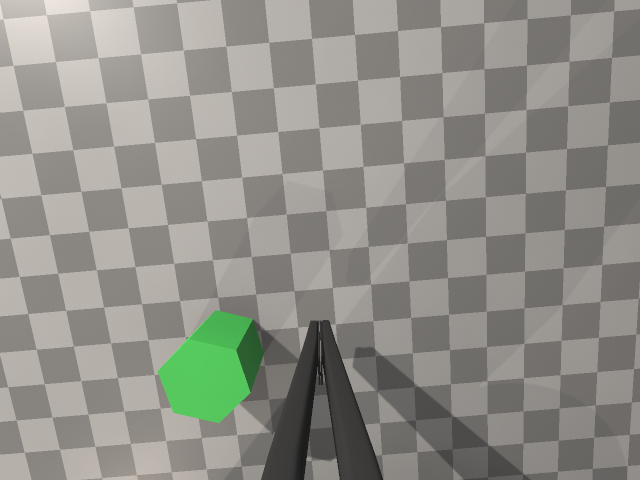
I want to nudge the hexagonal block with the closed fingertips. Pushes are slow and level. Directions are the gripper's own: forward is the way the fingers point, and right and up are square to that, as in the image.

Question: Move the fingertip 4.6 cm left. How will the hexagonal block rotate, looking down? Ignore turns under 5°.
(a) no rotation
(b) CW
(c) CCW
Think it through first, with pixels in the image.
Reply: The push goes from (319, 332) to (231, 334).
In the image, it goes mostly left.
The center of mass is at (217, 361).
The push's line passes above the center of mass.
Pushing left, above the center of mass, turns it counterclockwise.
Answer: c

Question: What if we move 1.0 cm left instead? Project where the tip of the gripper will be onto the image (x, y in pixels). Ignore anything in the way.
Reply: (301, 333)
